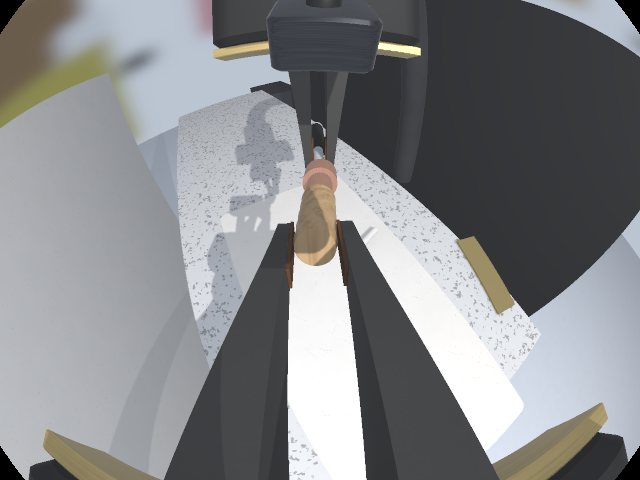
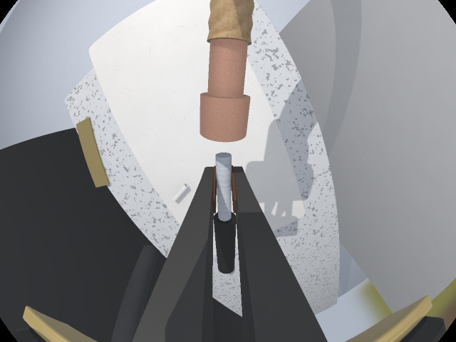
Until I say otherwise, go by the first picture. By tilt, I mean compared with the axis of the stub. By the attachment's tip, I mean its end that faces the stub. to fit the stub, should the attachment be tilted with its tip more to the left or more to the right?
left

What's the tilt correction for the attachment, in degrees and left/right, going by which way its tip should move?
3.4° left

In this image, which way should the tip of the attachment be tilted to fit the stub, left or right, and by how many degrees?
Left, 3.4 degrees

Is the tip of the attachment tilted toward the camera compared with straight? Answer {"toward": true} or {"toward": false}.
{"toward": false}

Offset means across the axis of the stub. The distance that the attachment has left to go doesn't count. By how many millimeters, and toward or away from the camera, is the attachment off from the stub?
7 mm toward the camera.
